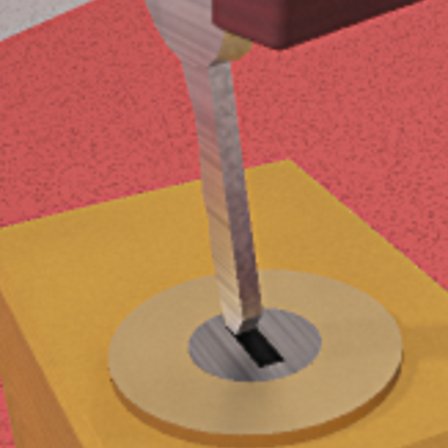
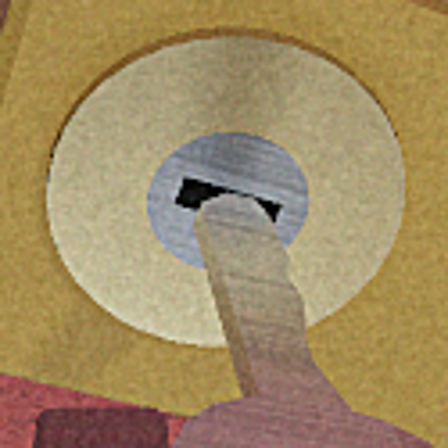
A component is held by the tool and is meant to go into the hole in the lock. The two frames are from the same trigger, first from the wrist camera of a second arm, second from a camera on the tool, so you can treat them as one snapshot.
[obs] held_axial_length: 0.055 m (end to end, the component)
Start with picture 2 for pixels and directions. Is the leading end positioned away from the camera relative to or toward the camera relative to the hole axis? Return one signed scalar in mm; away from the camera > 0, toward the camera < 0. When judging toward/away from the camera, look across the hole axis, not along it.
-1.3
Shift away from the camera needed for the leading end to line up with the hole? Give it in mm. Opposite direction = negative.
1.3
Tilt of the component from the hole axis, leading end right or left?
Left
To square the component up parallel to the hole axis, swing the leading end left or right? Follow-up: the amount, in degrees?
Right, 6°
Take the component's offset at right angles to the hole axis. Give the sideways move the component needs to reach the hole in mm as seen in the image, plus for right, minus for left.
-0.7 mm
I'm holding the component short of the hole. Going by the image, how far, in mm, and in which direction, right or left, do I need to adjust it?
0.7 mm, left
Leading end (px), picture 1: (240, 326)
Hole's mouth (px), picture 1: (254, 343)
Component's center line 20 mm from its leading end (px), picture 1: (215, 149)
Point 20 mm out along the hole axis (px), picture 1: (246, 174)
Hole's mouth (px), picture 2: (228, 204)
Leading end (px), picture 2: (237, 206)
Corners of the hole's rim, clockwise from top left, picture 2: (184, 175), (282, 204), (270, 231), (173, 204)
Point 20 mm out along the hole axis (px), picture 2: (246, 341)
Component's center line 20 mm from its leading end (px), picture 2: (283, 343)
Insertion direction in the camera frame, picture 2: [-0.10, -0.68, 0.73]
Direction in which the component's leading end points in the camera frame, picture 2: [-0.21, -0.66, 0.72]
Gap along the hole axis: 2.6 mm
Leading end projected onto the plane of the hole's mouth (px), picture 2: (234, 190)
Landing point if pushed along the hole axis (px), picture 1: (241, 346)
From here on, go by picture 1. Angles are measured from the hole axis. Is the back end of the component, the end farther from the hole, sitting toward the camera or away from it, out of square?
Away from it
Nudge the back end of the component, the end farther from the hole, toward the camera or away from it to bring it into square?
Toward the camera
